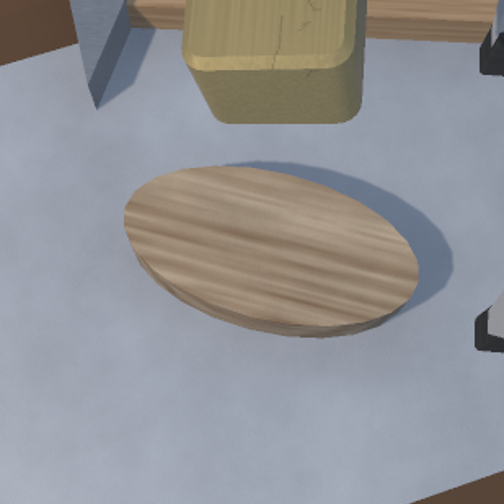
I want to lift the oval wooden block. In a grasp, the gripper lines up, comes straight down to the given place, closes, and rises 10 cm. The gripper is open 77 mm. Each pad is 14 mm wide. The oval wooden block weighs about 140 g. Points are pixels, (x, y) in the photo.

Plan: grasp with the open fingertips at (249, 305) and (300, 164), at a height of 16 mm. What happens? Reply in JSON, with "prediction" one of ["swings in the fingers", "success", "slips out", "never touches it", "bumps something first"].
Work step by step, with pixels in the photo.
Way in: a finger hits the oval wooden block at (263, 304).
Answer: {"prediction": "bumps something first"}
